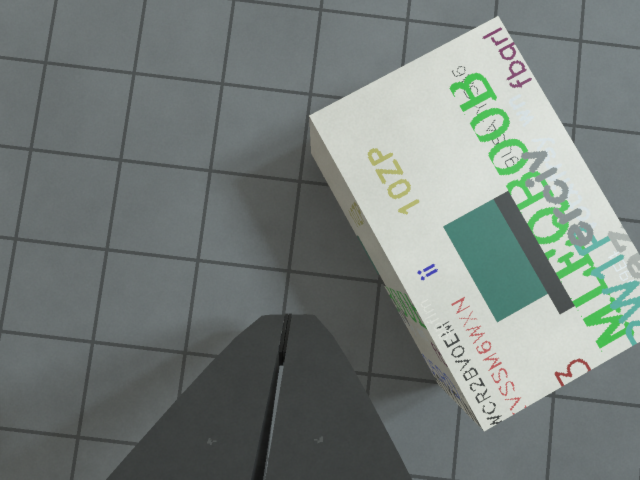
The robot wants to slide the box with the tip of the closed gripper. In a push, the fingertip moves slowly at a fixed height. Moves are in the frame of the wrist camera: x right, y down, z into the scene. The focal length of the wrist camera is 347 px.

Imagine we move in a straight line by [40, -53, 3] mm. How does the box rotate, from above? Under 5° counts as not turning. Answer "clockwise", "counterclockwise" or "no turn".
clockwise
